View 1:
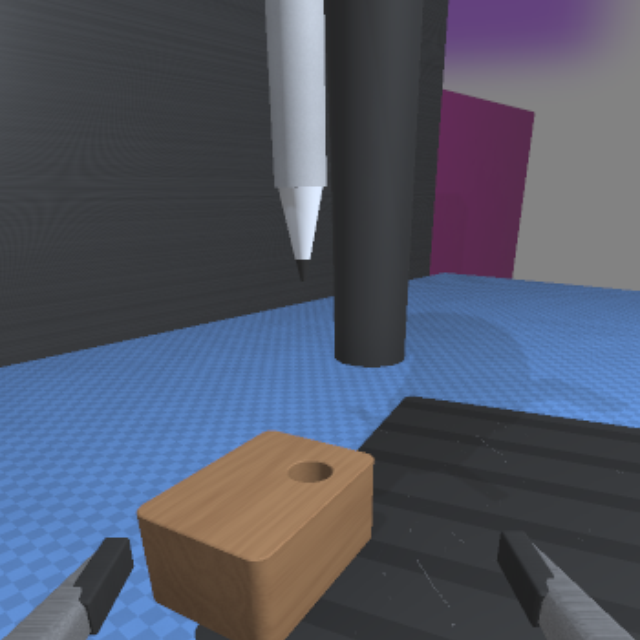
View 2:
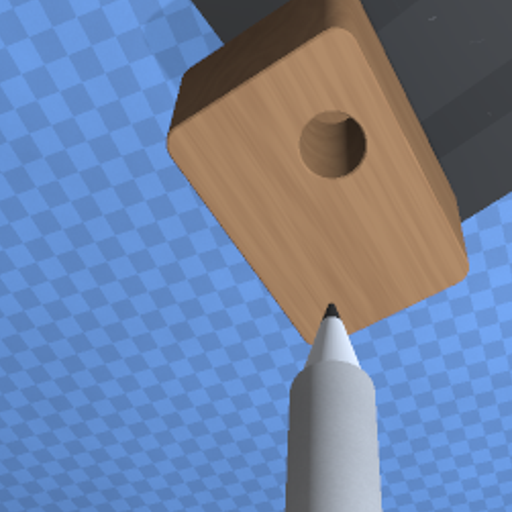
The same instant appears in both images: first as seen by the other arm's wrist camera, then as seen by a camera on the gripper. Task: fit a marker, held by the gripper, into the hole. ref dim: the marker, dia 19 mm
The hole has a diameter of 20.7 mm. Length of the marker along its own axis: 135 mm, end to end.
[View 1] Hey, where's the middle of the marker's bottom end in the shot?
(303, 281)
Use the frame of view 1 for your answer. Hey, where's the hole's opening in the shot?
(309, 470)
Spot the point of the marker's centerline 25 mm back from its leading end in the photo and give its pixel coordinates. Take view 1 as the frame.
(301, 212)
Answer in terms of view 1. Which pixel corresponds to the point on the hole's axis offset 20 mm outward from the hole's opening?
(308, 431)
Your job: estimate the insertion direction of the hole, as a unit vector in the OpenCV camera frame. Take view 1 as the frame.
[0.01, 0.90, 0.43]
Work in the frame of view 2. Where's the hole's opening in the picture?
(332, 147)
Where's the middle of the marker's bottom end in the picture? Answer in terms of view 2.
(331, 306)
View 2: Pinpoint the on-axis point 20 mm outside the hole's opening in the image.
(332, 178)
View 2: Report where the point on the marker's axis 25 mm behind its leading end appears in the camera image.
(332, 370)
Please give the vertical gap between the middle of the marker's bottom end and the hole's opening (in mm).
84.6
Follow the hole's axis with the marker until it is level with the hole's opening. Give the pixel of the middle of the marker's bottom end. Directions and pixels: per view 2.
(329, 146)
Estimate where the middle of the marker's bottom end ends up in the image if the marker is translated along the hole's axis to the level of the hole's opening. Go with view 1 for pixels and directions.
(309, 469)
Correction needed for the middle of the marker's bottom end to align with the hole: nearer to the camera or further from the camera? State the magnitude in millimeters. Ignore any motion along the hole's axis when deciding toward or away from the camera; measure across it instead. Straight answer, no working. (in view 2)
0.1 mm further
